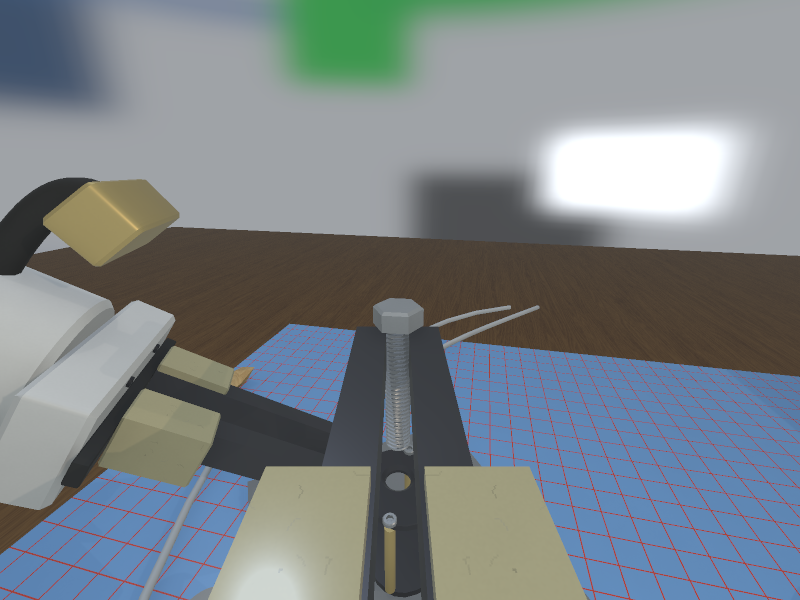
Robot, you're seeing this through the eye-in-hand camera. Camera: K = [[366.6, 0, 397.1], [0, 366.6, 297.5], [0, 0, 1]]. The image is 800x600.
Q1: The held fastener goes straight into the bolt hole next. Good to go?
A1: Yes. It's lined up and straight, so push it straight in.
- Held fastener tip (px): (398, 442)
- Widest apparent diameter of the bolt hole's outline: 25 px
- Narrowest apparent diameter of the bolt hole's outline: 20 px
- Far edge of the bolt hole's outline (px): (398, 467)
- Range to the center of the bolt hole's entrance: 20.6 cm
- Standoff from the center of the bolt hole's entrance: 21.6 mm
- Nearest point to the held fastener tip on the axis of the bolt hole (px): (398, 443)
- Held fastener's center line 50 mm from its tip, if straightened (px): (398, 351)
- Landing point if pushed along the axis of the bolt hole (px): (397, 477)
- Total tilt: 0°
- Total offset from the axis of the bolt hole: 0.2 mm
